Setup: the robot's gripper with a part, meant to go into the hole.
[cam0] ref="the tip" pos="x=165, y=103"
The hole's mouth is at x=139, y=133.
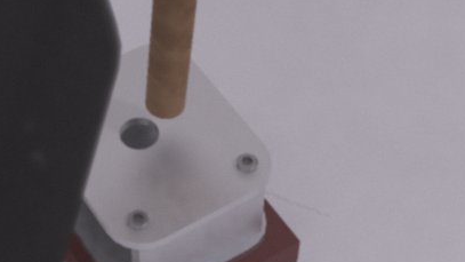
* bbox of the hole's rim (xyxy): [119, 117, 159, 149]
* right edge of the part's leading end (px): x=185, y=103
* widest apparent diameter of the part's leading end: 40 px
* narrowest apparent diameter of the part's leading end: 31 px
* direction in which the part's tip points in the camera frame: [0.01, 0.64, 0.76]
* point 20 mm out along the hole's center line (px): x=136, y=67
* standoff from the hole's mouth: 9.3 mm
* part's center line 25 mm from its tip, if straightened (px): x=163, y=13
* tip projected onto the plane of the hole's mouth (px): x=165, y=132
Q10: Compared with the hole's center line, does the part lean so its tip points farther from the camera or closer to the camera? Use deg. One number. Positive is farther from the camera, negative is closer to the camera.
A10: 1
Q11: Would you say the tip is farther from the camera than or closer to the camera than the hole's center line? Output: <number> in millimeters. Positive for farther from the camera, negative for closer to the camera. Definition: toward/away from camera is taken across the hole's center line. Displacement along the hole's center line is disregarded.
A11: 0.0
